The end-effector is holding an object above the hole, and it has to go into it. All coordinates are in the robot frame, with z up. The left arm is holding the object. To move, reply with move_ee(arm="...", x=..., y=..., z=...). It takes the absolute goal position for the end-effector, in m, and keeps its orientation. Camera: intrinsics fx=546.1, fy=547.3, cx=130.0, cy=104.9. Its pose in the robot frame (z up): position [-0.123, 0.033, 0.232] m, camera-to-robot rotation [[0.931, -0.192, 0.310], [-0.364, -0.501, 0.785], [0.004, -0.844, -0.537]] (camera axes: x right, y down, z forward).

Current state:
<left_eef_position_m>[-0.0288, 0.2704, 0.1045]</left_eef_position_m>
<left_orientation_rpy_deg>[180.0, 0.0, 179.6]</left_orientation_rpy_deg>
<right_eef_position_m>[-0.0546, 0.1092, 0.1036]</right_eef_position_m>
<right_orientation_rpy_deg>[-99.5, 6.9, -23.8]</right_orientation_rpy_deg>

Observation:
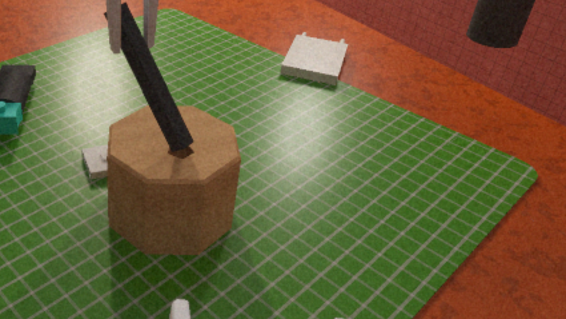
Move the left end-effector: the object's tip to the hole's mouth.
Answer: move_ee(arm="left", x=-0.0288, y=0.2728, z=0.1000)
